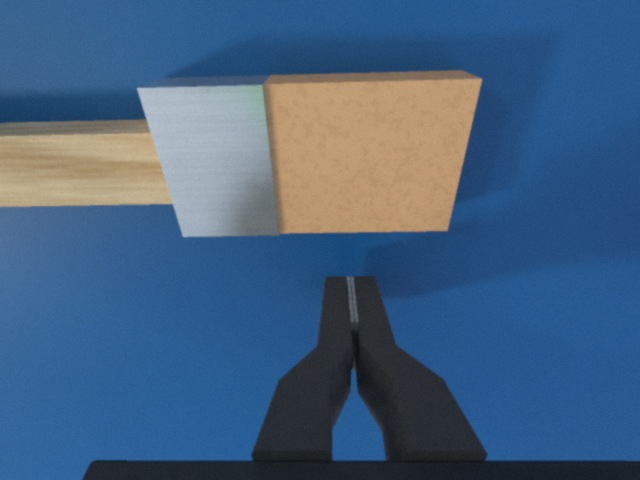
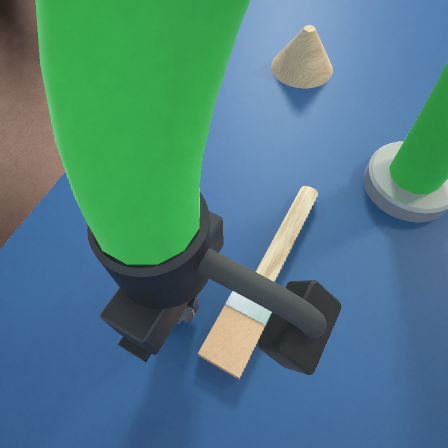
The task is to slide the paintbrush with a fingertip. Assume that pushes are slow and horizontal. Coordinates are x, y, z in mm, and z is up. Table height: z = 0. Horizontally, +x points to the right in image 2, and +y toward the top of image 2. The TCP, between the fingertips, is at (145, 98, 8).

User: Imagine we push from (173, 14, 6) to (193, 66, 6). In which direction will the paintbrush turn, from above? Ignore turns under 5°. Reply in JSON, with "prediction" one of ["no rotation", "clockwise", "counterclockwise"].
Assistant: {"prediction": "no rotation"}
